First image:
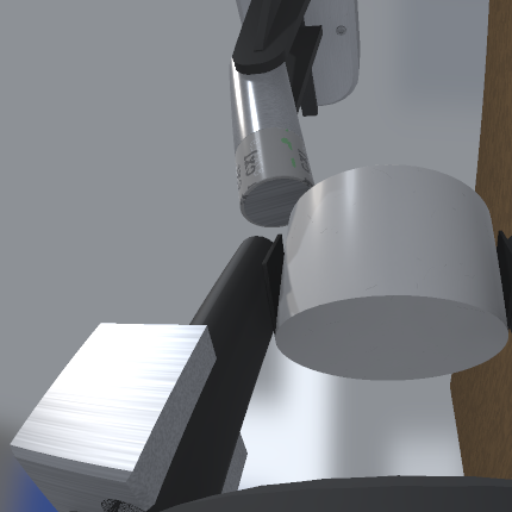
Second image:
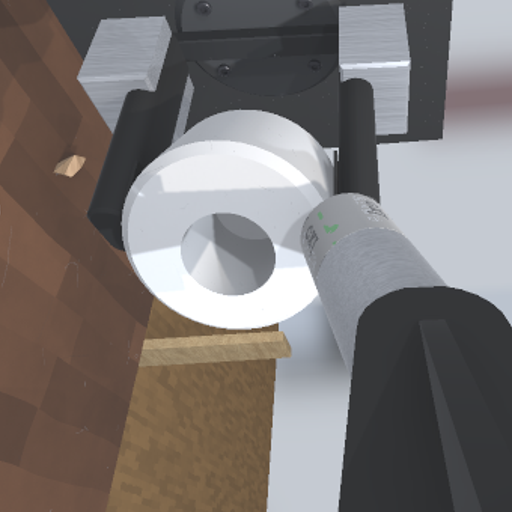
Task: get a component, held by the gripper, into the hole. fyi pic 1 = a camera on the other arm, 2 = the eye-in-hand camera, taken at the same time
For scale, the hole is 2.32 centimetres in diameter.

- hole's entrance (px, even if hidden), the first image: (390, 232)
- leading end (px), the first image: (279, 204)
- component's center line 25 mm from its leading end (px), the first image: (268, 142)
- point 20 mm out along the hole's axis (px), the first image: (389, 177)
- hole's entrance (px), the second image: (228, 255)
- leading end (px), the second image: (345, 235)
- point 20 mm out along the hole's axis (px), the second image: (206, 302)
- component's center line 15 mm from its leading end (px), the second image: (363, 265)
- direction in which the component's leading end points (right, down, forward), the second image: [-0.27, -0.37, 0.89]
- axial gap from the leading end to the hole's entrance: 5 mm
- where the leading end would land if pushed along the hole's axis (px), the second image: (346, 225)
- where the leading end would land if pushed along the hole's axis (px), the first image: (276, 220)
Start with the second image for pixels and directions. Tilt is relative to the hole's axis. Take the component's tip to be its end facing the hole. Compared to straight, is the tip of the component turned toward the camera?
No
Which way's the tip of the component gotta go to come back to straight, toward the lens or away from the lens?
Toward
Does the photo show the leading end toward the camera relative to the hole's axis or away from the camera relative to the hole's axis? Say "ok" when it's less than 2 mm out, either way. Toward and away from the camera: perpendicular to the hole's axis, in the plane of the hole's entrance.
toward
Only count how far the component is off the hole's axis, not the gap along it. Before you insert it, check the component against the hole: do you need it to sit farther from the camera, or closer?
Farther
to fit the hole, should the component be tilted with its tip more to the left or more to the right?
right
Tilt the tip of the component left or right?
Right
